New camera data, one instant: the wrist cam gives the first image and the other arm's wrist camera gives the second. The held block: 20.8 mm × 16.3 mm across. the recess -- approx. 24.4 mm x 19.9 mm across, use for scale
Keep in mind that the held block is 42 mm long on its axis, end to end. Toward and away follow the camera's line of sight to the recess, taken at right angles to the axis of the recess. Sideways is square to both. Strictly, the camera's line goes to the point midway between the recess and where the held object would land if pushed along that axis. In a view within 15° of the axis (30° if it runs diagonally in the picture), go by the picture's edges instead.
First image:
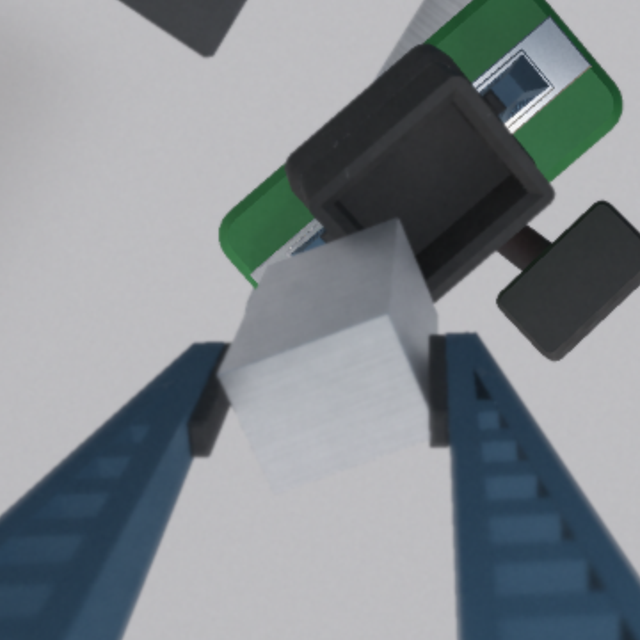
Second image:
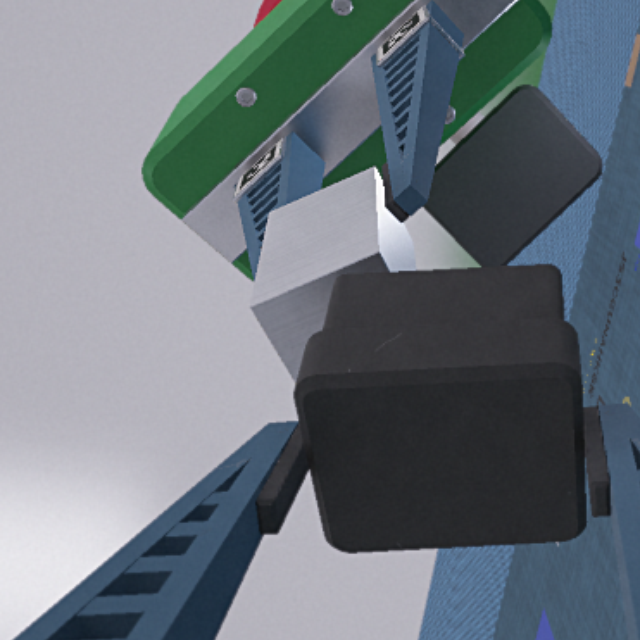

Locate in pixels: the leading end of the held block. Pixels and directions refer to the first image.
[353, 289]
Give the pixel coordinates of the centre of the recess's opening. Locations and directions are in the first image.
[435, 200]
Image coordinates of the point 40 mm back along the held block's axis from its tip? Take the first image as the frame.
[331, 400]
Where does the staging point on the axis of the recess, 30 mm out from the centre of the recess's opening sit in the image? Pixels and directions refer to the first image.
[482, 261]
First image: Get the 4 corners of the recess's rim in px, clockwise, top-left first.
[334, 206], [455, 102], [531, 194], [415, 294]
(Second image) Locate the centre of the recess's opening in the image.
[455, 348]
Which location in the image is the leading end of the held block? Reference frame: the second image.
[339, 324]
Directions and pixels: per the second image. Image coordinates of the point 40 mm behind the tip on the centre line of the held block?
[342, 230]
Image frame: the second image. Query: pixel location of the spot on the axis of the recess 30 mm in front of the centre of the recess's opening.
[463, 241]
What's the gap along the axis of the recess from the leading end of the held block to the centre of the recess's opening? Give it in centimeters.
0.9 cm
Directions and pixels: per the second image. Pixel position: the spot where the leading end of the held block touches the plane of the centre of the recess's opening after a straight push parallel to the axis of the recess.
[331, 359]
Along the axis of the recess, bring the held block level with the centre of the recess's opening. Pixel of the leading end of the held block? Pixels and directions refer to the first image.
[345, 270]
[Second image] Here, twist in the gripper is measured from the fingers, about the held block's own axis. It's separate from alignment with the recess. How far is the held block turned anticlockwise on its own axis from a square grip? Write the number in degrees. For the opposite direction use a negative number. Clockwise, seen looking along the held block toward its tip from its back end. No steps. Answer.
19
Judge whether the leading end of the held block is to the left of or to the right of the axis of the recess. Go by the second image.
left
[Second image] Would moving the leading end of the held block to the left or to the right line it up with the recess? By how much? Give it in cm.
right, 1.7 cm
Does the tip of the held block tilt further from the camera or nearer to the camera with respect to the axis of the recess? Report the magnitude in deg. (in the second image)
nearer, 11°
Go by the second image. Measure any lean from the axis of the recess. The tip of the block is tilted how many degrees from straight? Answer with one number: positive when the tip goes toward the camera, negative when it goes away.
+11°
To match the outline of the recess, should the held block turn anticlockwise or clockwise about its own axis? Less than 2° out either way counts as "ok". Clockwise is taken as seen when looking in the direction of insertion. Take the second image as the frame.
anticlockwise
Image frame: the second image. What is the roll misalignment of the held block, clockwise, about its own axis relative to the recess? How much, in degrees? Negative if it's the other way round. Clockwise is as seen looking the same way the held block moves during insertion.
18
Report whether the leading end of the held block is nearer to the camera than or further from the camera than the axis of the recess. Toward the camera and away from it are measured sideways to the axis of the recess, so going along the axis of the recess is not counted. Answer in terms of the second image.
further
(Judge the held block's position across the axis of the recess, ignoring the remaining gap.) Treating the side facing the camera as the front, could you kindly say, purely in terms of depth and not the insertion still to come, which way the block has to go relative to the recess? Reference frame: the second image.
Toward the front
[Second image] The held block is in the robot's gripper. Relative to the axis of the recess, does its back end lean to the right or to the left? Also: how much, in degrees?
left, 5°
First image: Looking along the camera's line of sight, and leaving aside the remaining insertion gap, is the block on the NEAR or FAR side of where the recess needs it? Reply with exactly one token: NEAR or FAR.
FAR
